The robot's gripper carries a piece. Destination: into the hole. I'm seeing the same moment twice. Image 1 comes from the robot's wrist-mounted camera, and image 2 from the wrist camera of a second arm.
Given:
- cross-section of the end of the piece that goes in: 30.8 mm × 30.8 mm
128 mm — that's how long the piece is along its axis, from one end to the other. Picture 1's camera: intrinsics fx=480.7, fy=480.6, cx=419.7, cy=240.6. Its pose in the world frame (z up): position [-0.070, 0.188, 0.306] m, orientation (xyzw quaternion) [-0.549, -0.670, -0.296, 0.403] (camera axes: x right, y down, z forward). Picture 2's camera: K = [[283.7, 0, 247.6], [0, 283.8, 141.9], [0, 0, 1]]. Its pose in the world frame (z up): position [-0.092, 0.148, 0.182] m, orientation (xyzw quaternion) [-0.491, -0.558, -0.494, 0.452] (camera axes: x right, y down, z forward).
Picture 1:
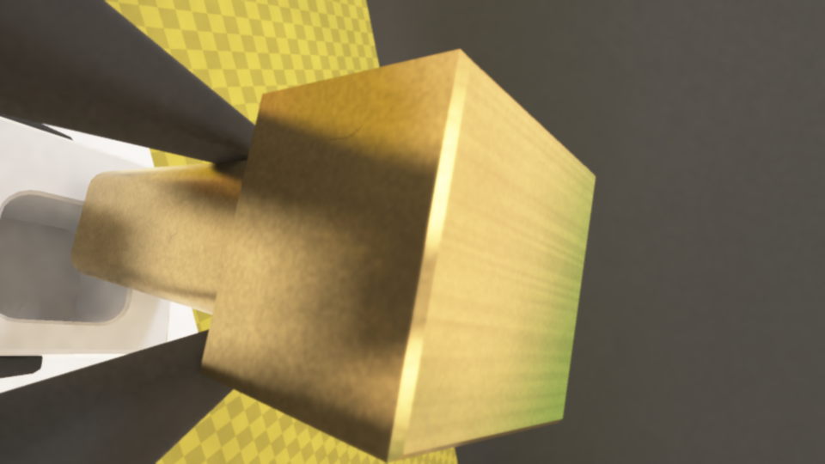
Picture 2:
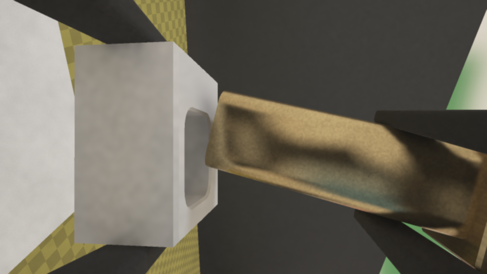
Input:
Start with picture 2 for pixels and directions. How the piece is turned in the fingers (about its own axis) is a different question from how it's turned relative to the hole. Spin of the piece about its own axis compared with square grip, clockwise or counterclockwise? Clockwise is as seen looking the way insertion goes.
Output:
Clockwise

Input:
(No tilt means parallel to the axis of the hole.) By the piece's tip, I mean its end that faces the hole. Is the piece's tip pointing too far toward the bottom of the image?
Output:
No

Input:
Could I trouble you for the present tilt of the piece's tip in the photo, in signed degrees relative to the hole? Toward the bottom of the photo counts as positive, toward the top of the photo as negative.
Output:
-14°

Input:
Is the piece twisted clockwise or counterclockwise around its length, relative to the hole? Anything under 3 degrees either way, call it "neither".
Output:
neither

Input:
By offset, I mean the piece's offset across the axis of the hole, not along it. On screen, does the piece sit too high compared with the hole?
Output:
Yes

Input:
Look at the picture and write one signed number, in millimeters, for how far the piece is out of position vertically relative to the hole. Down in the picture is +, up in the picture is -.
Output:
-10.7 mm

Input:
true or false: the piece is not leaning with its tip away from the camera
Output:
false

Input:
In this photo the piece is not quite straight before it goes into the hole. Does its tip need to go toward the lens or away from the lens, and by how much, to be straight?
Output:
Toward the lens, 7°

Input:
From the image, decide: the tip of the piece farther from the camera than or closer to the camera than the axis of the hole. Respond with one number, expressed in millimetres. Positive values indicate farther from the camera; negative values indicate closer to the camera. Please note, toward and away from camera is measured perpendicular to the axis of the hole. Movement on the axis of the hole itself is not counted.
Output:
13.9

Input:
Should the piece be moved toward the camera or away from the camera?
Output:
toward the camera

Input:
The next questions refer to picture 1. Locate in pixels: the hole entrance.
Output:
(70, 260)

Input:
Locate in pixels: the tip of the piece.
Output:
(138, 230)

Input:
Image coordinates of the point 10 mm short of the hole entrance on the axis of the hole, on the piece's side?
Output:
(89, 255)

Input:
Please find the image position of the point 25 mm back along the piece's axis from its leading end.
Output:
(176, 234)

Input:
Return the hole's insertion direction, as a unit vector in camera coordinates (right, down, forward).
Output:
[-0.86, 0.15, 0.49]

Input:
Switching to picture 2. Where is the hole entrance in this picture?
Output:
(200, 156)

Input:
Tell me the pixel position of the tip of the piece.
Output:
(224, 130)

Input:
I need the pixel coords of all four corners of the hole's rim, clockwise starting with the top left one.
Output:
(185, 107), (211, 116), (210, 193), (185, 211)

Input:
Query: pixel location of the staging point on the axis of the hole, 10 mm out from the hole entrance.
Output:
(226, 157)

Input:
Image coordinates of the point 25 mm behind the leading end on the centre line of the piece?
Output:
(281, 144)

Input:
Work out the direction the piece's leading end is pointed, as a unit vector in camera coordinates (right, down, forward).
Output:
[-0.94, -0.24, 0.23]

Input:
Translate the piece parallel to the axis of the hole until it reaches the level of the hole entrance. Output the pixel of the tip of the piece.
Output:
(209, 130)

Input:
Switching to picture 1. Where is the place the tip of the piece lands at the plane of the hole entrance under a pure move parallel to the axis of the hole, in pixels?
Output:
(126, 233)

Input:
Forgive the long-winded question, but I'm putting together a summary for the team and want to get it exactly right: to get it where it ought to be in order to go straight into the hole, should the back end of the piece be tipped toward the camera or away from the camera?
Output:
Away

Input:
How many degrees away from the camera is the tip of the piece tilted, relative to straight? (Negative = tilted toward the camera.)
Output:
13°

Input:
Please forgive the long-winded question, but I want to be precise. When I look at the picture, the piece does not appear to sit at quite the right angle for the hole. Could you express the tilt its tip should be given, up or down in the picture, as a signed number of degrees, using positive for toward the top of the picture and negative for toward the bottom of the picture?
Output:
-9°

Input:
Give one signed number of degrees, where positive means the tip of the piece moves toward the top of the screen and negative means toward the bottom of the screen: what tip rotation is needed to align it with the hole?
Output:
-9
